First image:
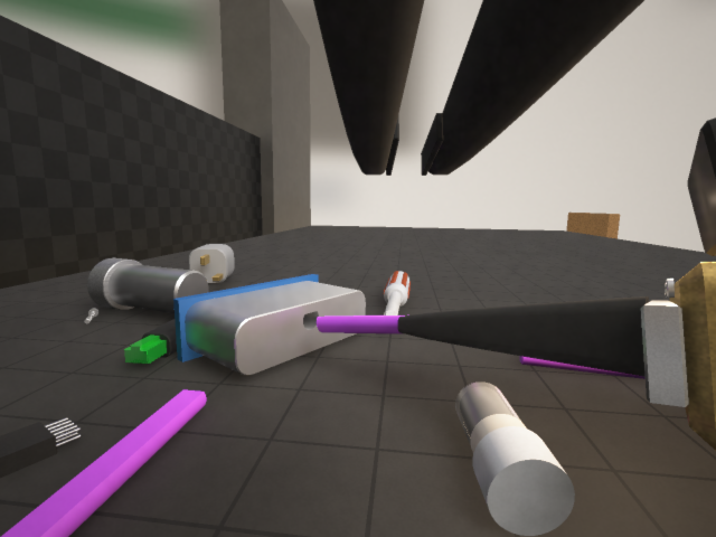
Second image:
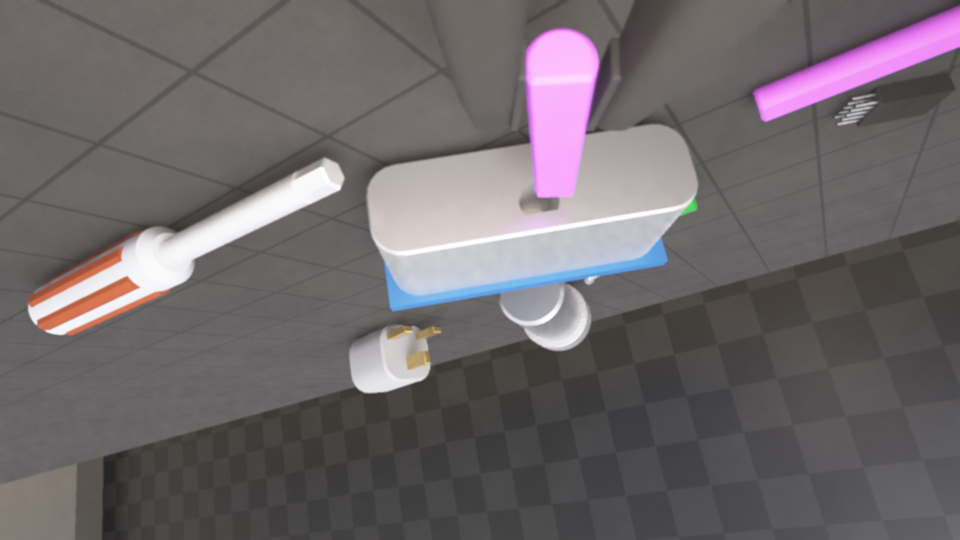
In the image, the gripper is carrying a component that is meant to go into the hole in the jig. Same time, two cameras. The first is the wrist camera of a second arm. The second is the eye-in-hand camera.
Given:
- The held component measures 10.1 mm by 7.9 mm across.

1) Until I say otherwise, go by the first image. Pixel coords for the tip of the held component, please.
(321, 322)
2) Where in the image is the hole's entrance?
(311, 319)
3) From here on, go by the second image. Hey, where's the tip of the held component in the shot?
(554, 186)
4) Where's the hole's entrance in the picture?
(539, 200)
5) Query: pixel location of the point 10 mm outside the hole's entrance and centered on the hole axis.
(543, 184)
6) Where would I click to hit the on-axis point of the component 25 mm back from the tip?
(555, 156)
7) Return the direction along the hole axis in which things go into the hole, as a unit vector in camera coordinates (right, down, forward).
[0.00, 0.29, 0.96]
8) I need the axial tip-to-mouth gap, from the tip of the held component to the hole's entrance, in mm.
10 mm
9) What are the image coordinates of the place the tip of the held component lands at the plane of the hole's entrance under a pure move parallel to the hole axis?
(549, 202)
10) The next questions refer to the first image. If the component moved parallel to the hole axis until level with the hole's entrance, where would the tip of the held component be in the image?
(307, 318)
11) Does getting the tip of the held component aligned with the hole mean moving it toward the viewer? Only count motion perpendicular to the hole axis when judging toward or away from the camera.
no
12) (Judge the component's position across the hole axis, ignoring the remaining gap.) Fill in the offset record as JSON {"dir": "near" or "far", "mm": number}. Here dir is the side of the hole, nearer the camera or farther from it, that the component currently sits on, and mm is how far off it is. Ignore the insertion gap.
{"dir": "near", "mm": 3}
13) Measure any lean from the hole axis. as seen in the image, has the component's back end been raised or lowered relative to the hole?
it's been raised.
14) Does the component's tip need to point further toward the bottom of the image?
No
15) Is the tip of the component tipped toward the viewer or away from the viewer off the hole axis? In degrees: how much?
toward, 4.0°
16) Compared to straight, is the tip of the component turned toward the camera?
Yes
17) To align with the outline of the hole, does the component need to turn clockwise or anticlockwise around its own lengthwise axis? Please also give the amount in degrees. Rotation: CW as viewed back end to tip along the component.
anticlockwise, 10.0°
